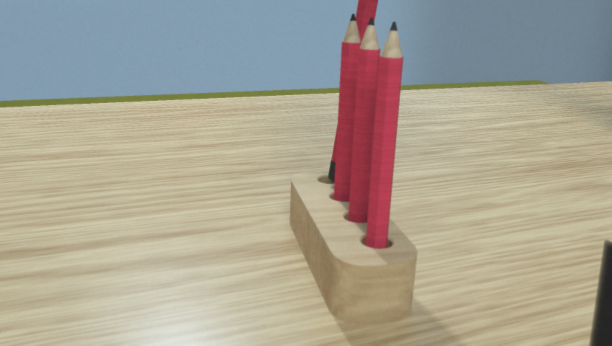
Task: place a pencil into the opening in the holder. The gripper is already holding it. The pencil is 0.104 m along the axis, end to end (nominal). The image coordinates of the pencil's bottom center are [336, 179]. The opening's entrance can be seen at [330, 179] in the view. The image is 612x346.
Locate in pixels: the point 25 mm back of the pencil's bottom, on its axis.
[345, 132]

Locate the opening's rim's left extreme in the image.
[318, 178]

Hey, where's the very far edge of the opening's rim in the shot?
[330, 175]

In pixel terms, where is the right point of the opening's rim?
[341, 180]

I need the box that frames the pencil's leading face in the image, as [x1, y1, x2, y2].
[329, 176, 343, 182]

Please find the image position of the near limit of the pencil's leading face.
[336, 182]

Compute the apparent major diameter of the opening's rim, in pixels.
24 px

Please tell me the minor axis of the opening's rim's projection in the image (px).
8 px

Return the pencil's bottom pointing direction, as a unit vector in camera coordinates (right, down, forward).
[-0.14, 0.90, 0.41]

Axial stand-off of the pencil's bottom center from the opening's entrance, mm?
2.5 mm

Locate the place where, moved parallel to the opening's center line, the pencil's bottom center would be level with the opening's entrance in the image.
[336, 184]

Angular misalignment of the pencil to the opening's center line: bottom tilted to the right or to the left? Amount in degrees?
Left, 6 deg

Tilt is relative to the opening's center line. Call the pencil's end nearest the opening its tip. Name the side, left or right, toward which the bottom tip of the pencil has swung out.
left

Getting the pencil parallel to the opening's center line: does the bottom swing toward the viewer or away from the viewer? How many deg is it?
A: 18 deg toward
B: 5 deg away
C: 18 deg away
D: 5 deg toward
D

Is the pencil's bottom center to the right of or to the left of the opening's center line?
Right

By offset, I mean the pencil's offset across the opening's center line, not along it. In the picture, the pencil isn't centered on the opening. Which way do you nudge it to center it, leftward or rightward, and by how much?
Leftward, 3.3 mm

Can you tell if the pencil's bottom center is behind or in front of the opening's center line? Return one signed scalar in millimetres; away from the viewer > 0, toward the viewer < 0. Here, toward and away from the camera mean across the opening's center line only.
-6.8

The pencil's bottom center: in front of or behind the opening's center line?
In front
